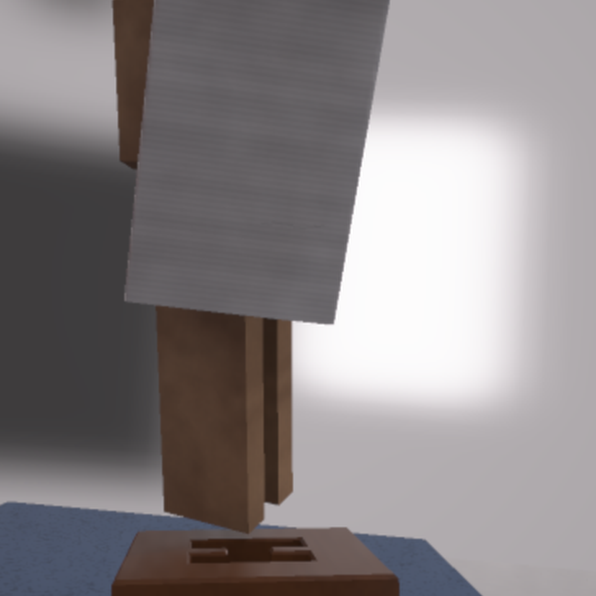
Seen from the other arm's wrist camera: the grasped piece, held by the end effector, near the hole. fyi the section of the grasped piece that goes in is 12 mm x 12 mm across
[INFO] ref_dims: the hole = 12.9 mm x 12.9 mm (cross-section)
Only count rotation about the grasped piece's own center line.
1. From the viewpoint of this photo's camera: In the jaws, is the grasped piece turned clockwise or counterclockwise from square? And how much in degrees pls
Clockwise, 32 degrees
